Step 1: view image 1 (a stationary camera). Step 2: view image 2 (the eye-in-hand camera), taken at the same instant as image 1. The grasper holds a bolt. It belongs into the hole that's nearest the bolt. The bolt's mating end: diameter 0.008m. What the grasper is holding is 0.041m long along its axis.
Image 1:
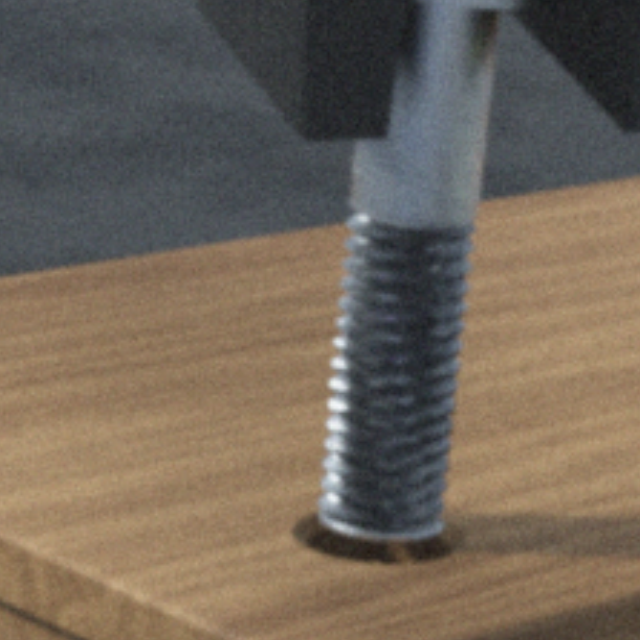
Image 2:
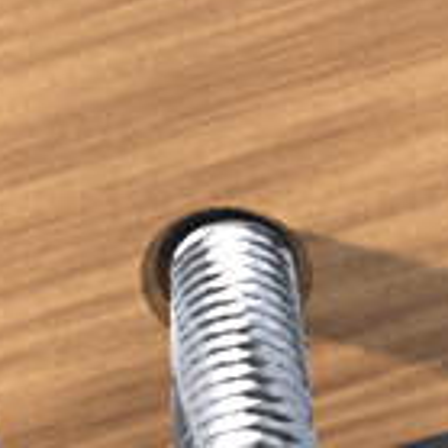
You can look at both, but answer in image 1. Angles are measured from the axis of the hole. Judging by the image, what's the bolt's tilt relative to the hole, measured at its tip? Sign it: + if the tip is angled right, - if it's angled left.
-3°
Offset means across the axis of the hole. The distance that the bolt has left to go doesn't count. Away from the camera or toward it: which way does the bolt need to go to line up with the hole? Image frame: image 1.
toward
